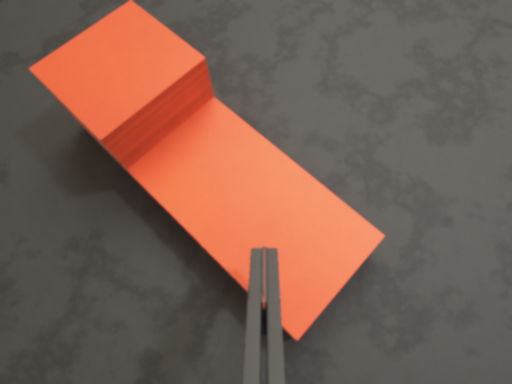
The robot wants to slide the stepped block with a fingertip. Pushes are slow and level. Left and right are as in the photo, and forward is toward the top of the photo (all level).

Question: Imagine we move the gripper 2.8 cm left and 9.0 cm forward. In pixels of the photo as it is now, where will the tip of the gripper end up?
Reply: (200, 57)

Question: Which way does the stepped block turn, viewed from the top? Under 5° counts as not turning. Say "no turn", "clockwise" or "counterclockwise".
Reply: counterclockwise

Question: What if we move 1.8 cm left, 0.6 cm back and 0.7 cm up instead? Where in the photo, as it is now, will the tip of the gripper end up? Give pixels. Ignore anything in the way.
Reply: (207, 276)

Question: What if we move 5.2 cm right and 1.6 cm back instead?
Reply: (426, 309)

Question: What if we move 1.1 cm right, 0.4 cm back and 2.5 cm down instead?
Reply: (291, 281)

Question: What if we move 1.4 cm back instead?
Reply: (264, 305)

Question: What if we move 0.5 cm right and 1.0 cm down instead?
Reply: (277, 265)
